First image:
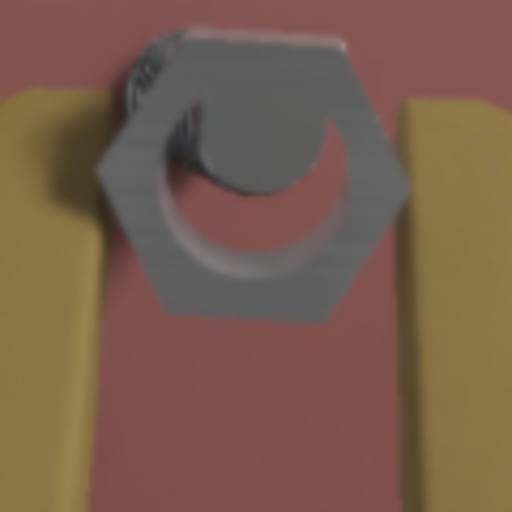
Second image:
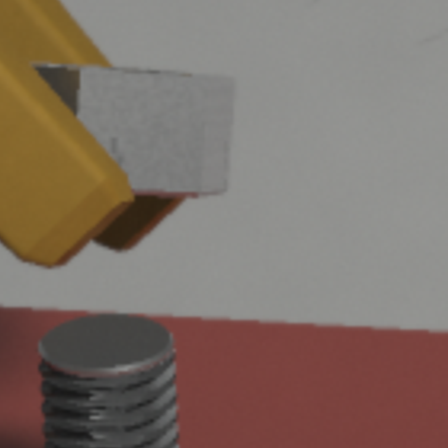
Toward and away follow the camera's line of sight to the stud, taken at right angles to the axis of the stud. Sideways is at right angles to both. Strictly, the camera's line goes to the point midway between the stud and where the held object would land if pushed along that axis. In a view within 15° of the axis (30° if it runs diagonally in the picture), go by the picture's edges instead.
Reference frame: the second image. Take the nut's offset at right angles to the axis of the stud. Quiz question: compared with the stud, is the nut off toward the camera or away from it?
Away from it

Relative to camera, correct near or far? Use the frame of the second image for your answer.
Near

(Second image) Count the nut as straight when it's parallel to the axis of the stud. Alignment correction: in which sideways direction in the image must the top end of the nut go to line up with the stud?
Left

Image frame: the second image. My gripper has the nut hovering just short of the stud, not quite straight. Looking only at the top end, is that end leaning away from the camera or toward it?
Away from the camera.
